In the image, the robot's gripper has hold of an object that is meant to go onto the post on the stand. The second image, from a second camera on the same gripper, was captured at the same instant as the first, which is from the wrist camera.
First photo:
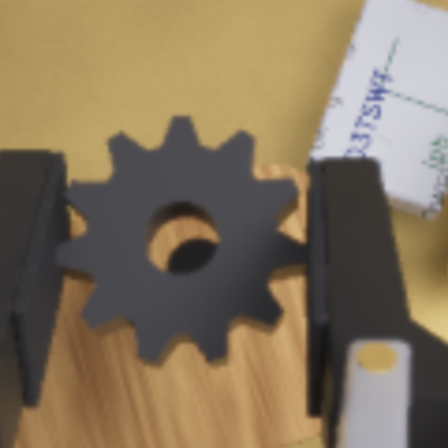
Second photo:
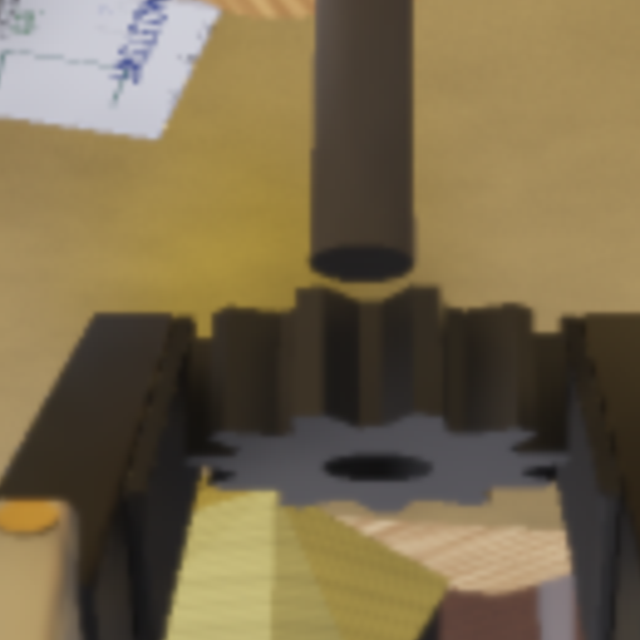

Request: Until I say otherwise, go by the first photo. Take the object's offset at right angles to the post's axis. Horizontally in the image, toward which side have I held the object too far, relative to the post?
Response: The left.
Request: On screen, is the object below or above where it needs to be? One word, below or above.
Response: above
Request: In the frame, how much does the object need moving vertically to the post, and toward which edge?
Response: 1.2 mm, toward the bottom edge
